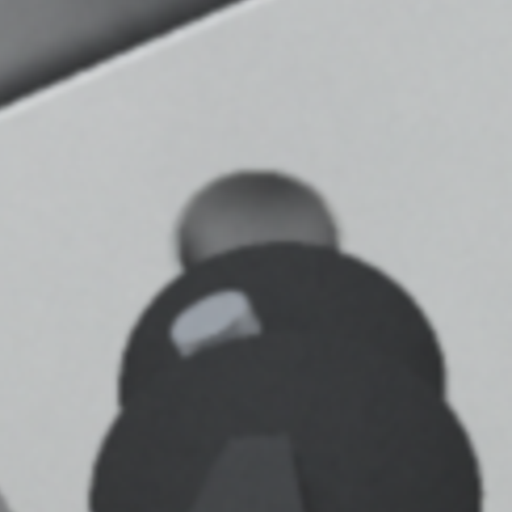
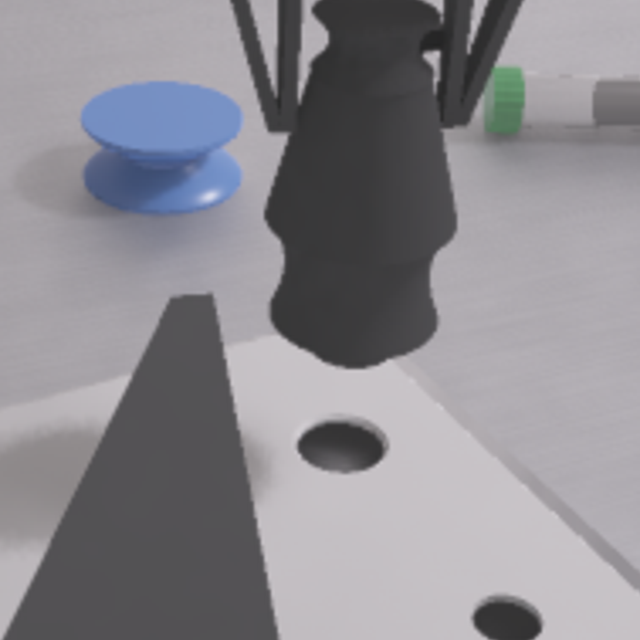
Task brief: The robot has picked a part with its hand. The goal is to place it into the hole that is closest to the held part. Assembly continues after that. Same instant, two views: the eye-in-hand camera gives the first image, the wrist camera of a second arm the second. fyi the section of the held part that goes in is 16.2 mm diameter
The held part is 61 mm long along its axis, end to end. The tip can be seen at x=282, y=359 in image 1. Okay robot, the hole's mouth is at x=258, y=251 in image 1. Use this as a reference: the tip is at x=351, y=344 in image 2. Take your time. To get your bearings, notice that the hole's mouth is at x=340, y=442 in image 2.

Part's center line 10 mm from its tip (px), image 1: x=284, y=413
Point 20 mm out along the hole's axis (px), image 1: x=259, y=343
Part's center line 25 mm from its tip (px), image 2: x=360, y=219
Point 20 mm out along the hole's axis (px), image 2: x=347, y=353
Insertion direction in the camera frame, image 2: [-0.04, 0.83, 0.55]
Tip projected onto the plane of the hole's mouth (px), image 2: x=343, y=449
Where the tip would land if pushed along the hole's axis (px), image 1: x=278, y=249

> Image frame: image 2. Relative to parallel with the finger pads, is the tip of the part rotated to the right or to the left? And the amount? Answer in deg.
0°

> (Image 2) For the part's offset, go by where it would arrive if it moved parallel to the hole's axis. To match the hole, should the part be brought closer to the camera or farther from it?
Farther
